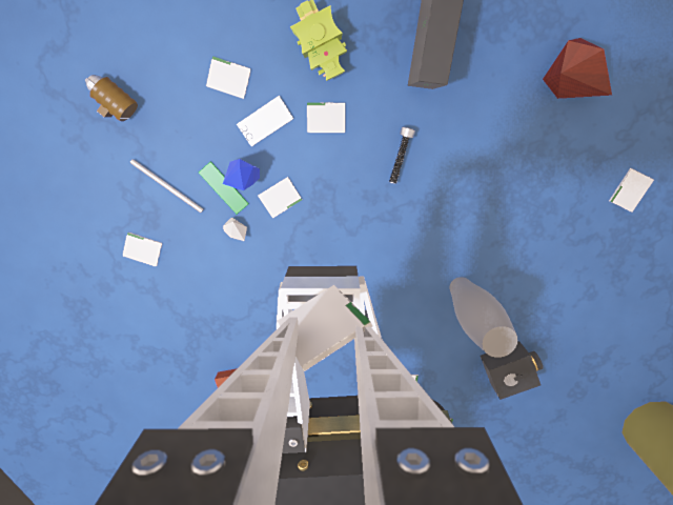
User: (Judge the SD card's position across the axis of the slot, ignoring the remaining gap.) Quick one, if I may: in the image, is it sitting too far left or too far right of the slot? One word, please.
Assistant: left

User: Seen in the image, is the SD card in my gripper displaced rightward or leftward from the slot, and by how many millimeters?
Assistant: Leftward, 4.6 mm

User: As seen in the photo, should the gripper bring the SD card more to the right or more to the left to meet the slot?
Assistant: It should bring it more to the right.

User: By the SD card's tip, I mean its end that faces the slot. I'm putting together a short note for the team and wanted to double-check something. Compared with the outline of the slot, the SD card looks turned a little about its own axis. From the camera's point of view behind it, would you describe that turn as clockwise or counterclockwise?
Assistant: Counterclockwise

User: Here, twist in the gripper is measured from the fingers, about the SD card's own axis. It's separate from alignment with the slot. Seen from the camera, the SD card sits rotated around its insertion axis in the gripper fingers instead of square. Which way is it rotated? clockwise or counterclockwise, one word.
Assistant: counterclockwise

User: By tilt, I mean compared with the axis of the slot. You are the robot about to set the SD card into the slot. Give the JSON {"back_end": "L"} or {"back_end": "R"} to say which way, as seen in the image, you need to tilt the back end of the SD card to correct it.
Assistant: {"back_end": "L"}

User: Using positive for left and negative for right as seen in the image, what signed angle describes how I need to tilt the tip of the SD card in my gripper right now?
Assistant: -20°

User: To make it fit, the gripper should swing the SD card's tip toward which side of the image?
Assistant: Right
